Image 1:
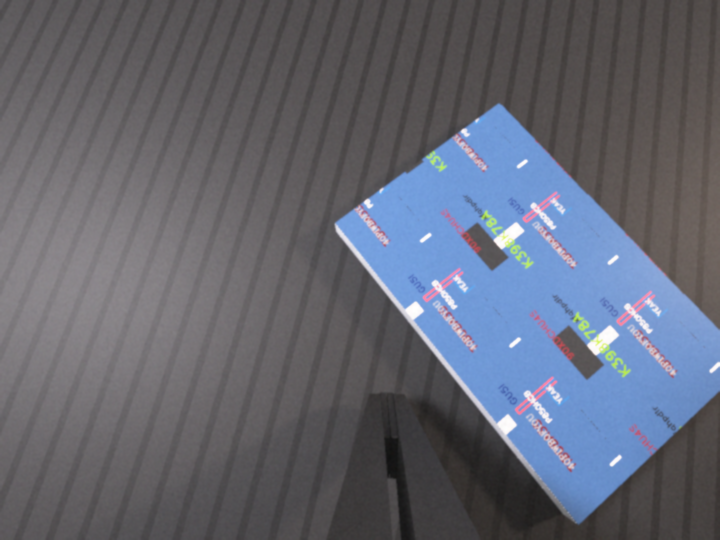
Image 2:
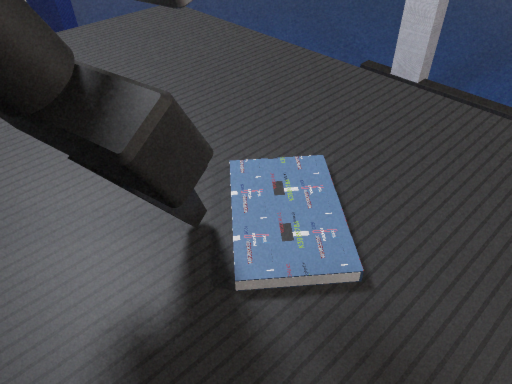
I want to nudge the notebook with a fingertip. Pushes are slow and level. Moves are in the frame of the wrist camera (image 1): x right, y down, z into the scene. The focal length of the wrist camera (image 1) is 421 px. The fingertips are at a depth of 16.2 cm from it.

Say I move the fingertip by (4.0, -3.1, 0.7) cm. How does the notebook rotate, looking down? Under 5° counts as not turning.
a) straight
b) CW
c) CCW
a

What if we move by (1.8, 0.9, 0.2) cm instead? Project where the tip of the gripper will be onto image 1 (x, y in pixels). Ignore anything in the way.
(430, 430)
